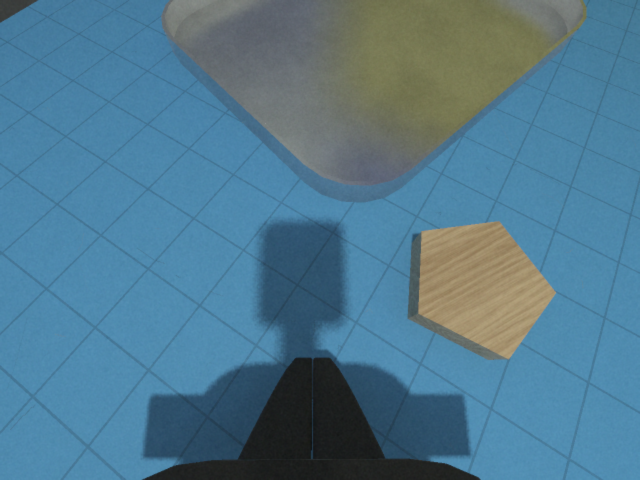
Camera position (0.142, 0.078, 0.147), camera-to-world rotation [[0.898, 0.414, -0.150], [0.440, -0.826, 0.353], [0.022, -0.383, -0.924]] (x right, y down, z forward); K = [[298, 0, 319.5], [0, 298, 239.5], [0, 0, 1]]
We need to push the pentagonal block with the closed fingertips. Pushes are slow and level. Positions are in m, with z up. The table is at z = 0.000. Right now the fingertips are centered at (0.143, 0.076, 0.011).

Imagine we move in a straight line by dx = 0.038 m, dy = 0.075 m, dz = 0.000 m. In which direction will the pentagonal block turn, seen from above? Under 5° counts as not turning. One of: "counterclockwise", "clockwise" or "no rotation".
clockwise
